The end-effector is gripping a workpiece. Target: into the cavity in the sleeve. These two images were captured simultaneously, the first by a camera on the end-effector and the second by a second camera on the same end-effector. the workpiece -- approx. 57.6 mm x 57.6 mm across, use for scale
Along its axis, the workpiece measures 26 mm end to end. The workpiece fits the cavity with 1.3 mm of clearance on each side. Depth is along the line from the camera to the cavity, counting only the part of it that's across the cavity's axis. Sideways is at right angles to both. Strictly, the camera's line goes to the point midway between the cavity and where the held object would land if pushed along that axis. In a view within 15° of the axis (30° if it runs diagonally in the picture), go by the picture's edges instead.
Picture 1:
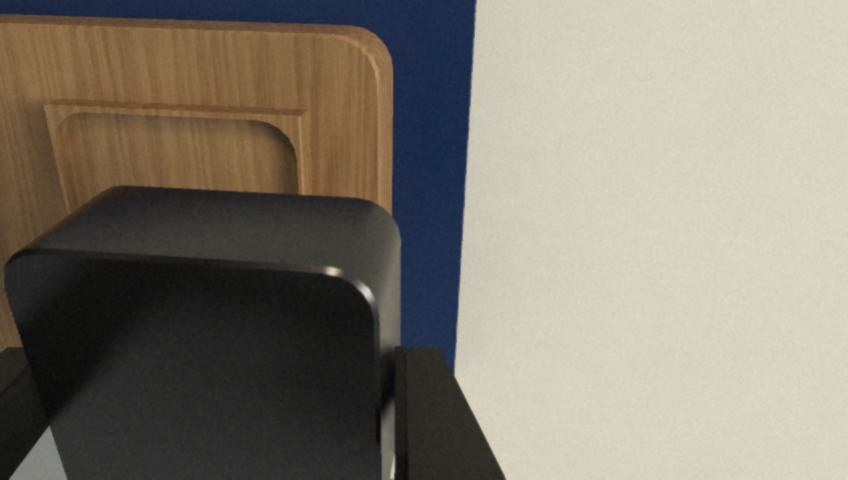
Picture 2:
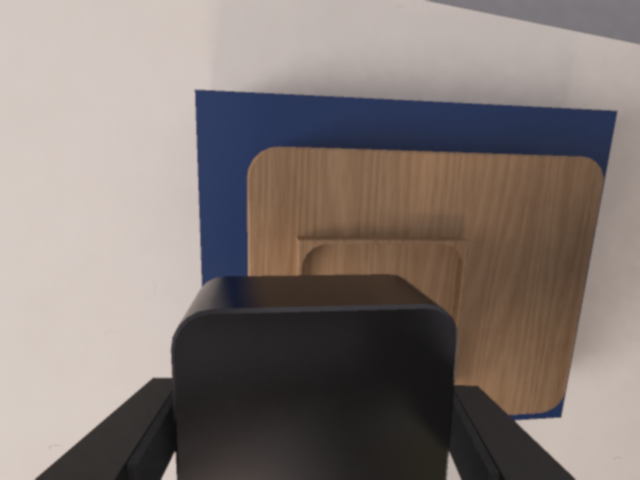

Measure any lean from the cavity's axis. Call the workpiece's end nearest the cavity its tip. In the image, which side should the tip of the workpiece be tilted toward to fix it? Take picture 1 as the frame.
Right
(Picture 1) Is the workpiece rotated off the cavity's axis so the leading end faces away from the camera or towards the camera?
towards
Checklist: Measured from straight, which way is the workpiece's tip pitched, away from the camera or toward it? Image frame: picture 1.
The tip is pitched 2° toward the camera.
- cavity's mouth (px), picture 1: (185,233)
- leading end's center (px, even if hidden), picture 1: (256,325)
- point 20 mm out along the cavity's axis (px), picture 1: (147,268)
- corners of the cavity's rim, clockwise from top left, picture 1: (48,110), (294,122), (307,343), (95,326)
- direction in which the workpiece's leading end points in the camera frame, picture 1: [0.11, -0.46, 0.88]
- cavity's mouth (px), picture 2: (380,322)
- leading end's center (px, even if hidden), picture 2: (307,378)
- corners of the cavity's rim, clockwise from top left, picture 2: (301,244), (465,244), (448,390), (298,398)
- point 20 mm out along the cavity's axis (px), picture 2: (397,348)
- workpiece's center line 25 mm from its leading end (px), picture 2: (319,439)
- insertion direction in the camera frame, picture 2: [-0.13, -0.21, 0.97]
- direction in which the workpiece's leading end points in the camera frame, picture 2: [-0.13, -0.16, 0.98]
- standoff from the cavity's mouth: 37.4 mm
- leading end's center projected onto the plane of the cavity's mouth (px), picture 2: (297,320)
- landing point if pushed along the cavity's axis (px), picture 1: (305,247)
